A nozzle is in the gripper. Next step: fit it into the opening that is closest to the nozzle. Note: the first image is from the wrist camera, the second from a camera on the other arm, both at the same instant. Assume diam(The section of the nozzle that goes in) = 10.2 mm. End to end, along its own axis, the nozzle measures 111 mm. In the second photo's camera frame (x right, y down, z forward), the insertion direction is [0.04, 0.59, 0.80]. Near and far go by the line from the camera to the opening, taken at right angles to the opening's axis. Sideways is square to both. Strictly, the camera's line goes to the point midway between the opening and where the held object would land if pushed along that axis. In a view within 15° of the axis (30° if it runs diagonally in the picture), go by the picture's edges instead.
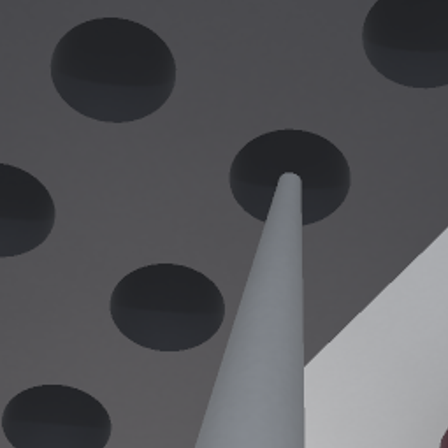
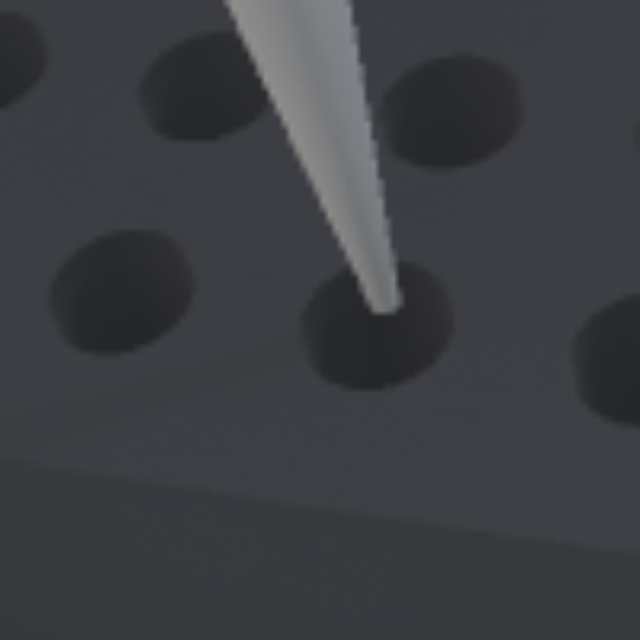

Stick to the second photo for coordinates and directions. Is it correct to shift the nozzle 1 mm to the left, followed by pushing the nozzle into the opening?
Not yet. Tilt the nozzle's tail end 5 deg nearer to the camera, pivoting on its leading end. Then make that move, and guide it straight in.
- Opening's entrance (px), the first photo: [289, 179]
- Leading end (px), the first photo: [290, 181]
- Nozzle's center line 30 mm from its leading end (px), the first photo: [254, 422]
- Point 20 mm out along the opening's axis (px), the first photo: [290, 327]
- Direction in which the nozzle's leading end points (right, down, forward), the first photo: [0.12, -0.50, 0.86]
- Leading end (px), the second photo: [385, 302]
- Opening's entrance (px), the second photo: [376, 324]
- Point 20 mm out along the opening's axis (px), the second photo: [318, 138]
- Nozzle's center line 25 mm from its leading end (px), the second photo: [301, 37]
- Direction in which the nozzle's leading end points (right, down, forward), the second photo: [0.08, 0.66, 0.75]
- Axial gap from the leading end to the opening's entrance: 2 mm
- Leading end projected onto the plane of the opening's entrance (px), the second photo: [390, 318]
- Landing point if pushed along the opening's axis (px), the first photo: [290, 169]
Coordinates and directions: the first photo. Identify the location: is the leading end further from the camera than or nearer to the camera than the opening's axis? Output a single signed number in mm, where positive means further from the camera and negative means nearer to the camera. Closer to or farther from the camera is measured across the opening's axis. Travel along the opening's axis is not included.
-1
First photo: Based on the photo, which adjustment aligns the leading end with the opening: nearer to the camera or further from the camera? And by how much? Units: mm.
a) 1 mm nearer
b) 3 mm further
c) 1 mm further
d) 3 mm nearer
c
